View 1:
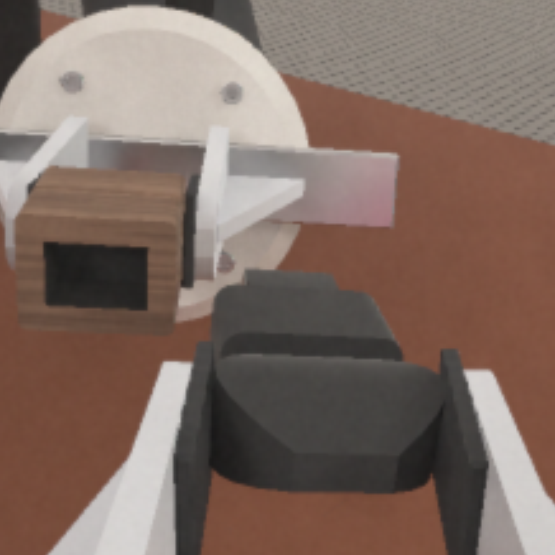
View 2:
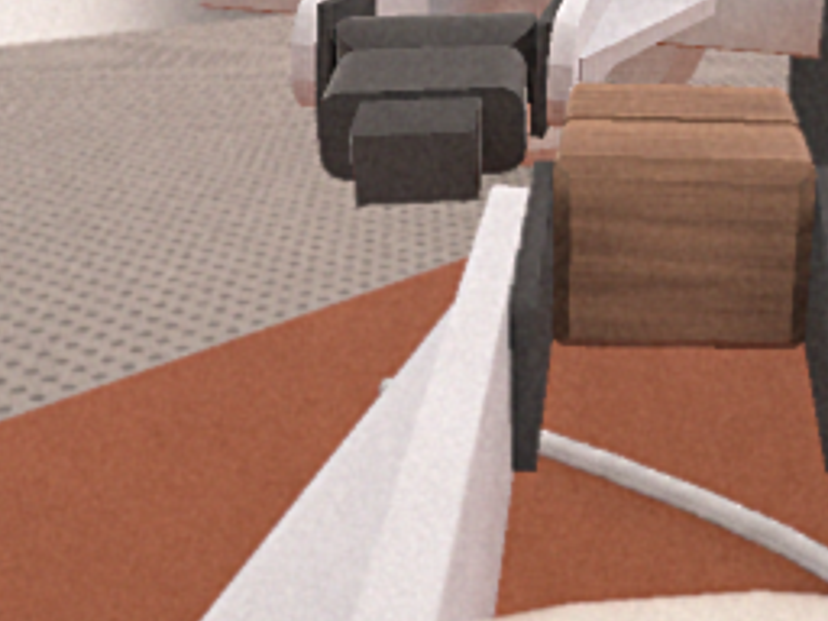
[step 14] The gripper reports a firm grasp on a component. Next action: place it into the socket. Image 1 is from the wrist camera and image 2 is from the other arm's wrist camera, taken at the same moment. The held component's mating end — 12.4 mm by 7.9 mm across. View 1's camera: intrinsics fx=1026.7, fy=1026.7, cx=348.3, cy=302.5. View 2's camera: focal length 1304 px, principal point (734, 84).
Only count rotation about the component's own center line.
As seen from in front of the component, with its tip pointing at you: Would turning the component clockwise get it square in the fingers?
yes
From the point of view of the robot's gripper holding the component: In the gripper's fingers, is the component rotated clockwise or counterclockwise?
clockwise
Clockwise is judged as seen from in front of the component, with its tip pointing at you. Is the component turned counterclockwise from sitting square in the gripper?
yes
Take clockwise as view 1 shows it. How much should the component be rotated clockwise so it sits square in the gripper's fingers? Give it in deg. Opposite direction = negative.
-4.5
